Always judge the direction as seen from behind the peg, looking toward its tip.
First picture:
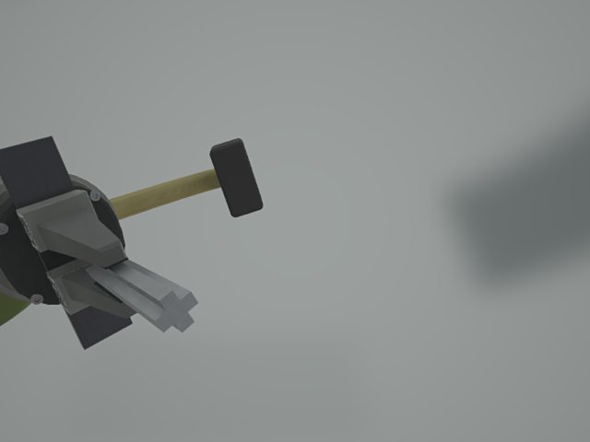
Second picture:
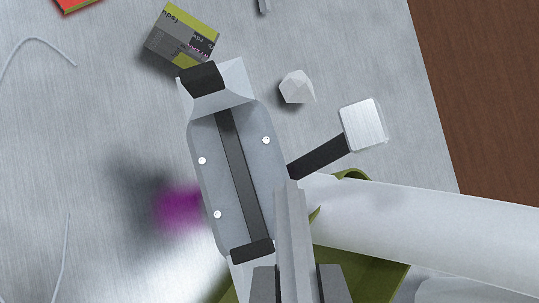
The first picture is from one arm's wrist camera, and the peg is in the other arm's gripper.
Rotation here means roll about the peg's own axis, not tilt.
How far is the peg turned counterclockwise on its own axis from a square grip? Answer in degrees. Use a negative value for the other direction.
-12
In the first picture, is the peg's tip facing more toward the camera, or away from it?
toward
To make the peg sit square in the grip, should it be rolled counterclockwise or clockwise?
counterclockwise
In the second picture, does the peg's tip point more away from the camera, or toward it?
away
